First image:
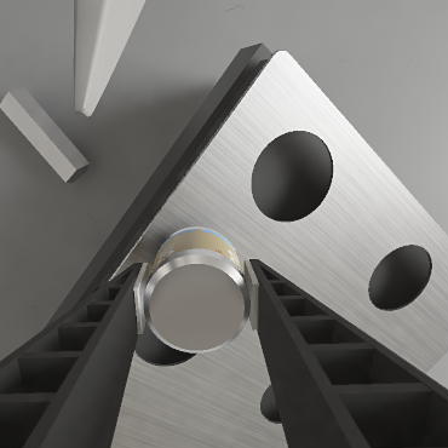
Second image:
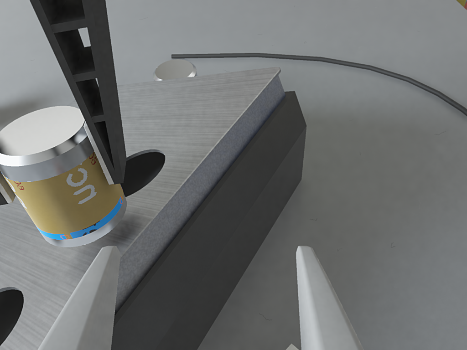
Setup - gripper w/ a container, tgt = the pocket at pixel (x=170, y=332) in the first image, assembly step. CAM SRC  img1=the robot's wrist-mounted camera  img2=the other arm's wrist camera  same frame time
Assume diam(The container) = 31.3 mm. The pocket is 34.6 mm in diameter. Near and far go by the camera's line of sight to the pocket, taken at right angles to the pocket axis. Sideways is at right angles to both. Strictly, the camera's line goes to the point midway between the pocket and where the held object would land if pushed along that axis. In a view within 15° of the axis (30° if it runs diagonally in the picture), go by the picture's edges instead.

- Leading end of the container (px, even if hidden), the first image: (196, 266)
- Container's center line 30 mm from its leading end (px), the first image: (196, 296)
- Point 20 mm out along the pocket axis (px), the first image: (180, 360)
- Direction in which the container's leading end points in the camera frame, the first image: [0.00, -0.37, 0.93]
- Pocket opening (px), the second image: (130, 173)
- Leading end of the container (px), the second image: (86, 217)
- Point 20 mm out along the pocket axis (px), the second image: (105, 138)
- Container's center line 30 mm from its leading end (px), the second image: (53, 153)
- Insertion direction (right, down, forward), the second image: [0.38, 0.74, 0.55]
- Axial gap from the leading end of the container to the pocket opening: 7.5 mm
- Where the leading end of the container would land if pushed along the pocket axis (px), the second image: (98, 231)
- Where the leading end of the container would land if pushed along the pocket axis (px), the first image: (192, 259)

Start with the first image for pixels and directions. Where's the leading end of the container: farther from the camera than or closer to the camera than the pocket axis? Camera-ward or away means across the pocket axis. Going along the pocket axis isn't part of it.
Closer

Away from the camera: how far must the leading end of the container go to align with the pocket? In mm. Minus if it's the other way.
26.8

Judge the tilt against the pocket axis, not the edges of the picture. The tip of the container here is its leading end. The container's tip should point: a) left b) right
a

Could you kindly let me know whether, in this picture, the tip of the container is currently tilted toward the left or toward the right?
The tip is tilted toward the right.

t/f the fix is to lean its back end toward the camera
false

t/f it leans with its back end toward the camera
true

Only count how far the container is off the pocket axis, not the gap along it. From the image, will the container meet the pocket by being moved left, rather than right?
Yes

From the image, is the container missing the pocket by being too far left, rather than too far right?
No

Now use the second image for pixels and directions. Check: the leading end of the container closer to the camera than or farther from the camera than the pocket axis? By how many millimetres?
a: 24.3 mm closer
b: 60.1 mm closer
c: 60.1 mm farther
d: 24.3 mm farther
a

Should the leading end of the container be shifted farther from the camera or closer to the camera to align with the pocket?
Farther
